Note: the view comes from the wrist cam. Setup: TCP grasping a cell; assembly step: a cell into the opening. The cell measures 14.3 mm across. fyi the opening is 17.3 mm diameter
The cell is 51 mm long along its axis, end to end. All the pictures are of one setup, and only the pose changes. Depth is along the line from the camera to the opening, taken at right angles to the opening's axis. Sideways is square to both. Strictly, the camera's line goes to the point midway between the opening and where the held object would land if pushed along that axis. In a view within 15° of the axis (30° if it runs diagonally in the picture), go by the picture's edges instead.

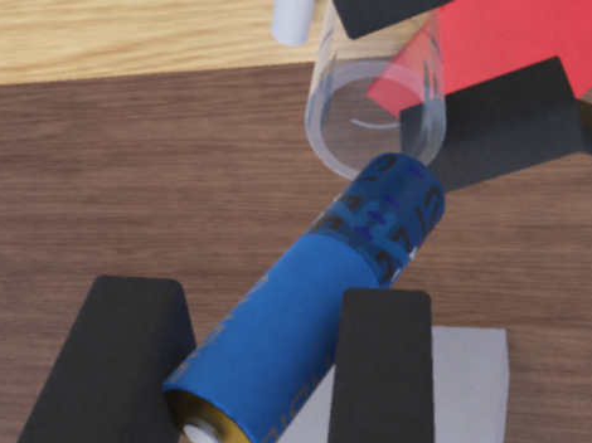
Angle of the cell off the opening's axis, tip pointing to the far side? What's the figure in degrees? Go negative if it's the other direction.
1

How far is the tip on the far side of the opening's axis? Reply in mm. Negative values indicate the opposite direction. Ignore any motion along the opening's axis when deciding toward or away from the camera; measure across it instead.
7.5

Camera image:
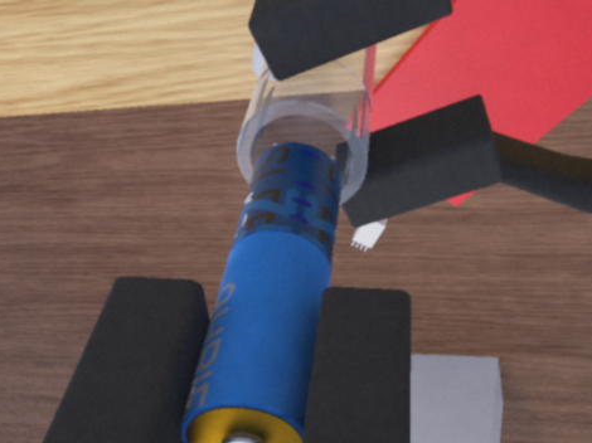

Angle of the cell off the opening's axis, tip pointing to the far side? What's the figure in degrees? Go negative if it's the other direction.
0

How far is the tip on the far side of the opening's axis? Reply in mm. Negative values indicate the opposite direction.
0.0

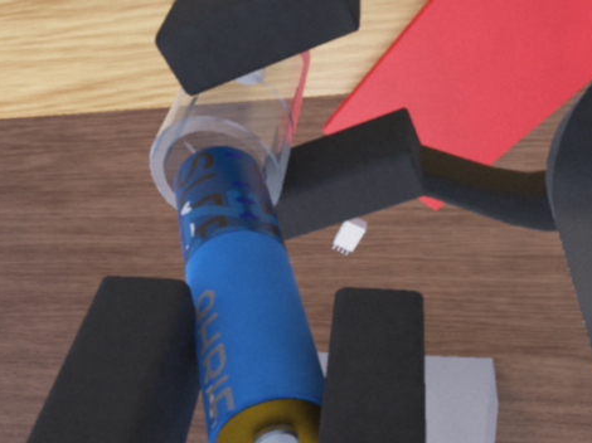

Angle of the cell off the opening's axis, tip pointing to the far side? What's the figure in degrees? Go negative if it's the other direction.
8

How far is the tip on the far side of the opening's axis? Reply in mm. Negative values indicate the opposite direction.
-2.0

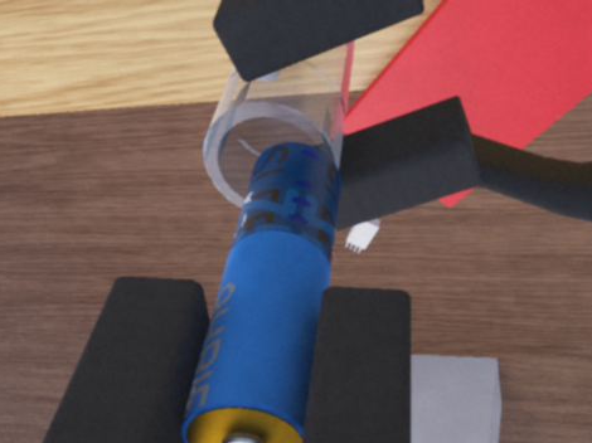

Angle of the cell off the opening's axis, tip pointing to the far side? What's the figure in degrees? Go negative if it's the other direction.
0

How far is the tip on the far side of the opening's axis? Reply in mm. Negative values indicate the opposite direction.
0.3
